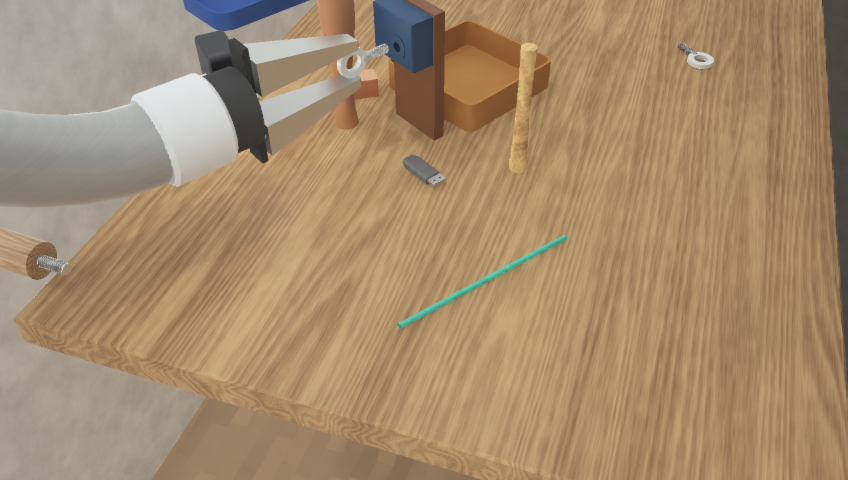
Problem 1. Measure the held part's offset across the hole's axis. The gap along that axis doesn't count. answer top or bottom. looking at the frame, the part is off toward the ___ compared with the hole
top
